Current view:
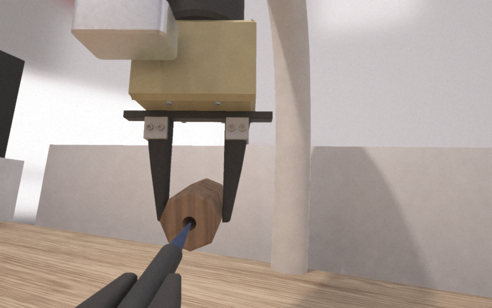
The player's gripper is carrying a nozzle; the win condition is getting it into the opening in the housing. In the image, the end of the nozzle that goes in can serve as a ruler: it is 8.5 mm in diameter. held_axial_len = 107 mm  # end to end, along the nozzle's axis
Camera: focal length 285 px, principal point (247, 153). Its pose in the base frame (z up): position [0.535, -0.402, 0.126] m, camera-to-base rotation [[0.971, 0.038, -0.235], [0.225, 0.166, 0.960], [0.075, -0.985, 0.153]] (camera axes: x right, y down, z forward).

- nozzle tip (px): (190, 223)
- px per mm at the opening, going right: 1.5
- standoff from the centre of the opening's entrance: 3 mm
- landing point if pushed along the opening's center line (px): (190, 222)
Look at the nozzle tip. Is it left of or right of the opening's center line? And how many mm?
right, 1 mm
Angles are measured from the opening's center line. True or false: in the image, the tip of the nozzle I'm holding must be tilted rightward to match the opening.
True
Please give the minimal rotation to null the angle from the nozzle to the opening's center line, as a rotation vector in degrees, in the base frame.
[0, 0, -2]
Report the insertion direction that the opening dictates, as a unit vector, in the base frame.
[-0.23, 0.96, 0.18]
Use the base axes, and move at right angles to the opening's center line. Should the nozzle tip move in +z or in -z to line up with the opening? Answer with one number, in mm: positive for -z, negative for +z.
1
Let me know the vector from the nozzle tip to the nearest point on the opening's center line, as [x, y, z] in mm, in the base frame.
[-1.1, -0.1, -0.8]
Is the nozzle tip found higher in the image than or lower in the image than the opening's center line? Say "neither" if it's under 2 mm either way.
neither
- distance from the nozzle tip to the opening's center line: 1 mm
